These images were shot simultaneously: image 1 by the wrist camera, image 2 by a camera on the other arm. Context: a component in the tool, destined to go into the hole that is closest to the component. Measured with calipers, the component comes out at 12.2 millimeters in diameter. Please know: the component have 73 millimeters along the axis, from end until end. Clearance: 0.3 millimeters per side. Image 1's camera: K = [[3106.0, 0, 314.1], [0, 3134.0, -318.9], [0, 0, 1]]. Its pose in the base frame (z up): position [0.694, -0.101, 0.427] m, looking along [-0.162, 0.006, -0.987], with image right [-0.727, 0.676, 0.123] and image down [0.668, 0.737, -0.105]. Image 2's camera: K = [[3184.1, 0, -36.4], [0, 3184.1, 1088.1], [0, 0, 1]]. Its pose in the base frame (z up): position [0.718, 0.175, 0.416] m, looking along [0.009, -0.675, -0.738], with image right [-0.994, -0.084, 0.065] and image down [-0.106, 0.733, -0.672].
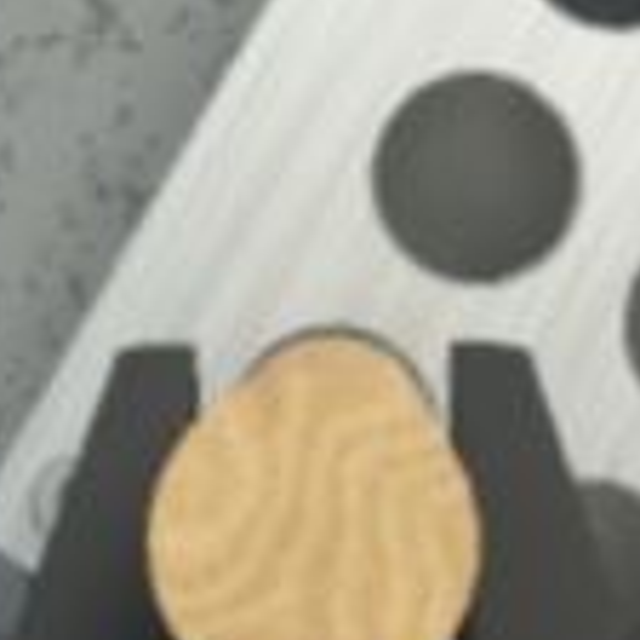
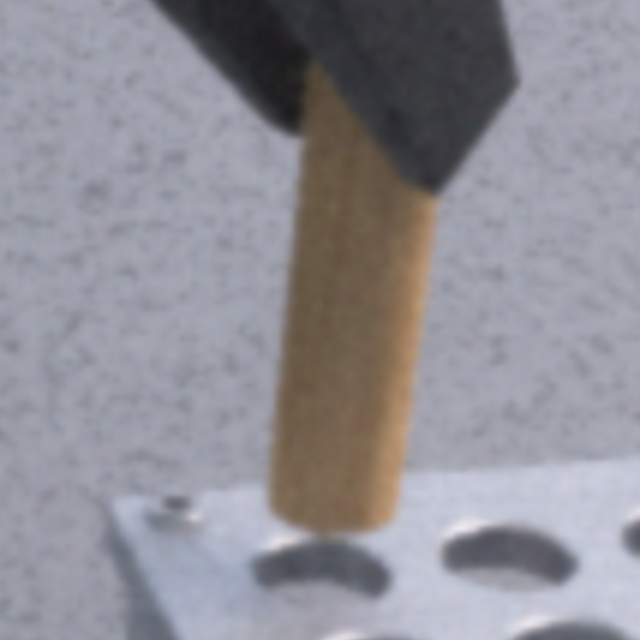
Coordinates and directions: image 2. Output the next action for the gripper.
It's lined up and straight, so push it straight in.

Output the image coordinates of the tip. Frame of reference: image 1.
[331, 441]

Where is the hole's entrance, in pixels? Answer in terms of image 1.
[332, 437]

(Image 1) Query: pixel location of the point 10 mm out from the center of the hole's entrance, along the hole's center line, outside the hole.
[330, 446]

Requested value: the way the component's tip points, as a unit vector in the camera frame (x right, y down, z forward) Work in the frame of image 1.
[0.01, 0.19, 0.98]

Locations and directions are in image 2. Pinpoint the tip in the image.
[331, 504]

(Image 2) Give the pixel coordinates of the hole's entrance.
[322, 571]

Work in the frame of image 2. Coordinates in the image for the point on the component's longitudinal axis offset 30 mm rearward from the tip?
[367, 192]

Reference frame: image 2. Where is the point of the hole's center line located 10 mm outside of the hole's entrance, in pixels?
[333, 474]

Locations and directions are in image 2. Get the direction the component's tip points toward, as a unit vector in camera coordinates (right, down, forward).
[-0.03, 0.78, 0.62]

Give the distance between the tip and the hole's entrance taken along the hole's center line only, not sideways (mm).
6.9 mm

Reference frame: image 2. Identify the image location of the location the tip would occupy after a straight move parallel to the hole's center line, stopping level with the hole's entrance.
[323, 570]

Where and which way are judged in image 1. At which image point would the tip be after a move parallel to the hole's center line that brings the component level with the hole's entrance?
[332, 435]
